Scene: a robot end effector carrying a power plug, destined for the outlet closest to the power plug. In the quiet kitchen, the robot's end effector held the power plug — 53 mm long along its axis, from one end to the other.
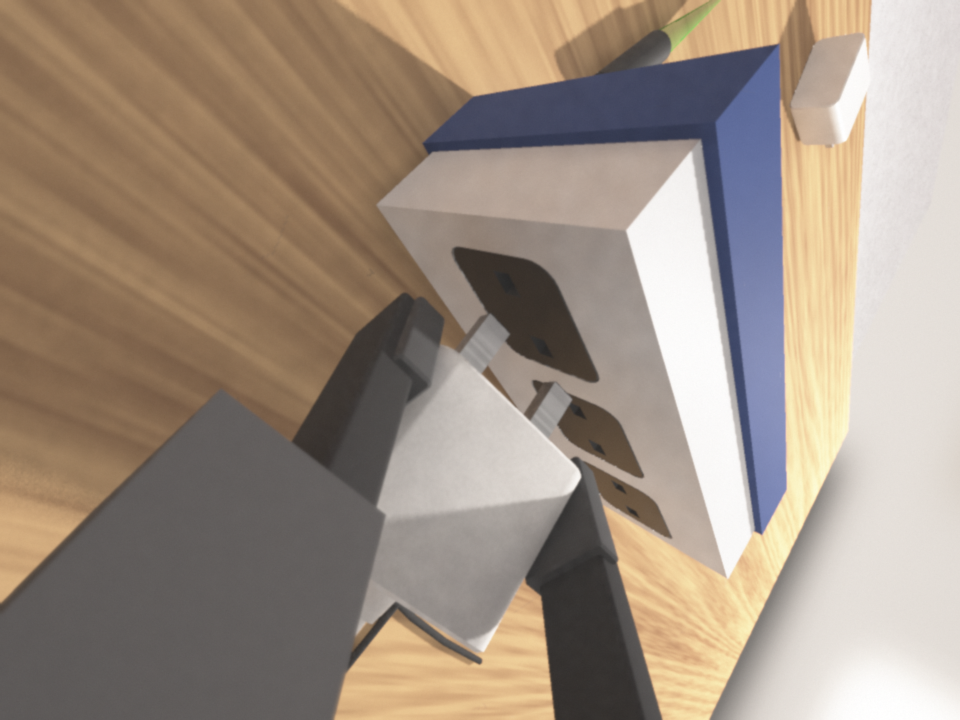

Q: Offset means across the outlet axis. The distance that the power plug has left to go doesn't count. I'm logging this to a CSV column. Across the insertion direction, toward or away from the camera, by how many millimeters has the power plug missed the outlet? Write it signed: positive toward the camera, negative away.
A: 5.6
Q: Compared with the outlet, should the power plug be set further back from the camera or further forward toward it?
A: Further back
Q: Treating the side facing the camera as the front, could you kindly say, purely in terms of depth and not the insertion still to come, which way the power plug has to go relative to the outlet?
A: Toward the back
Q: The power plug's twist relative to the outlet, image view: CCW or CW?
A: CCW
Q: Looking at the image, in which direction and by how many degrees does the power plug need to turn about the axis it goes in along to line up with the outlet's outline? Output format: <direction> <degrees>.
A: clockwise 22.0
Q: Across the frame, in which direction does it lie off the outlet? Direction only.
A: right
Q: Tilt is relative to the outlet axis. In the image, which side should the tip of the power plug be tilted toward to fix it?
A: Right
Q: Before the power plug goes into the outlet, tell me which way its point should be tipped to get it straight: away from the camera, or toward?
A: Toward
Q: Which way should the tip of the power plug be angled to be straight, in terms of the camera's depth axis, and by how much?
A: Toward the camera, 5.1°
